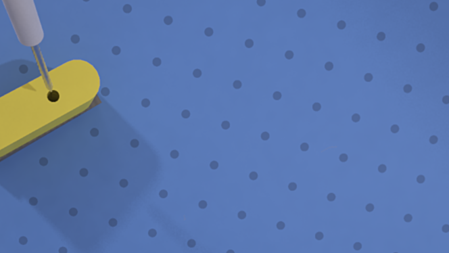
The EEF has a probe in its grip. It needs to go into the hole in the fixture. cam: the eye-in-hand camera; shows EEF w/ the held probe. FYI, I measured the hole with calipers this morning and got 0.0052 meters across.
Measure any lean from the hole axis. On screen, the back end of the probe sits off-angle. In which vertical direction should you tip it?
Down

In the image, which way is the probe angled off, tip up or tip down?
Tip down

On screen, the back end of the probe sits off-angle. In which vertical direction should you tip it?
Down

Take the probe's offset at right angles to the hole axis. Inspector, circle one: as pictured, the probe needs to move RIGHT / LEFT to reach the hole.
Right

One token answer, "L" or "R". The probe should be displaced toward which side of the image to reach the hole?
R

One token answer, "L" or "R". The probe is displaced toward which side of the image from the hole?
L

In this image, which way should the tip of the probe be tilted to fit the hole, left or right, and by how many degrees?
Left, 10.7 degrees
